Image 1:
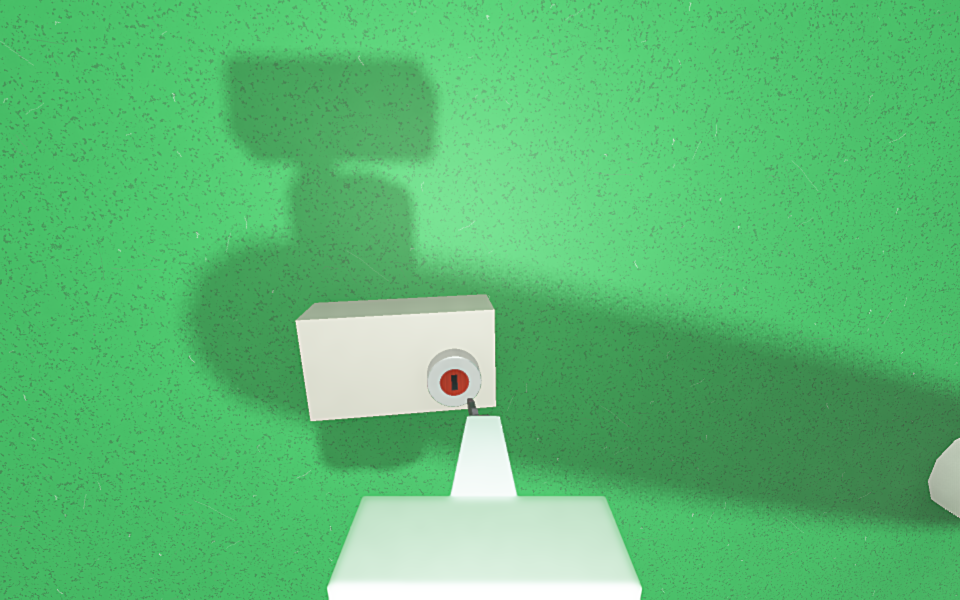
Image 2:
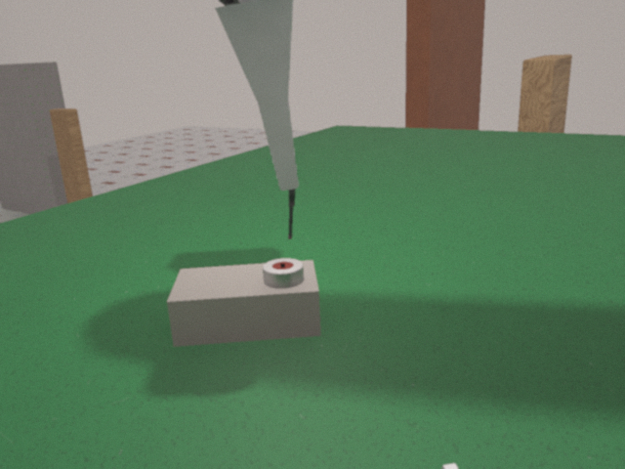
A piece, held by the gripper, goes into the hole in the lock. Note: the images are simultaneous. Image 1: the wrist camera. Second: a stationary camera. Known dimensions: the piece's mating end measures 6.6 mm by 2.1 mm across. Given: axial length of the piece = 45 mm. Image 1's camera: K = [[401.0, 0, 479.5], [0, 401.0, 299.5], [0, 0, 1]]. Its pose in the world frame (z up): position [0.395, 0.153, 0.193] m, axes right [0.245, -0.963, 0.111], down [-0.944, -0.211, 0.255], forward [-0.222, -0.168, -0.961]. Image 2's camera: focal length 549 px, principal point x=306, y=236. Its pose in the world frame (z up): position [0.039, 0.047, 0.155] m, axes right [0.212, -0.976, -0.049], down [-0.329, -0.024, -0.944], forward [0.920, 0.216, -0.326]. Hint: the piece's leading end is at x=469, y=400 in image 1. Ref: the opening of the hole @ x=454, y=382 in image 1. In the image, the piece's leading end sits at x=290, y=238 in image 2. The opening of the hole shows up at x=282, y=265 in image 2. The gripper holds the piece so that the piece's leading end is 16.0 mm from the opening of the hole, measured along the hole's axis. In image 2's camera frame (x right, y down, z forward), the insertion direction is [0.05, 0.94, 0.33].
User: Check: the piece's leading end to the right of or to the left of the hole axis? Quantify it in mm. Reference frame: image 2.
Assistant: right, 5.1 mm
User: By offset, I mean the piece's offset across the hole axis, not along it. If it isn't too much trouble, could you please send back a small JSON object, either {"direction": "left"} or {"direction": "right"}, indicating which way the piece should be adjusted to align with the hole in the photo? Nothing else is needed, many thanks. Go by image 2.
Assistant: {"direction": "left"}
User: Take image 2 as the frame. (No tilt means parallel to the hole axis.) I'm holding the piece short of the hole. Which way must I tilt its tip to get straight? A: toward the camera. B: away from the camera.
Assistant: A
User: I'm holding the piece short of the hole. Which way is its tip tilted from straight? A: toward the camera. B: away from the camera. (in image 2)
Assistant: B
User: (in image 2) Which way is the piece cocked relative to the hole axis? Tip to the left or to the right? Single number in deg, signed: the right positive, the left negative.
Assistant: -5
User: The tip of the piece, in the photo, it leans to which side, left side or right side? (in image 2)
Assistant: left
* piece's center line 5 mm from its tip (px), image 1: x=472, y=407
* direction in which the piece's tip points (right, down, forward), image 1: [-0.20, -0.31, 0.93]
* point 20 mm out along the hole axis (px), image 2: x=280, y=232
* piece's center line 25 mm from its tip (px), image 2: x=291, y=196
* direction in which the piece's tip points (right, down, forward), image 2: [-0.04, 0.92, 0.38]
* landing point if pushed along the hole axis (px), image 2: x=291, y=265
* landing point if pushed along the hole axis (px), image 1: x=466, y=381
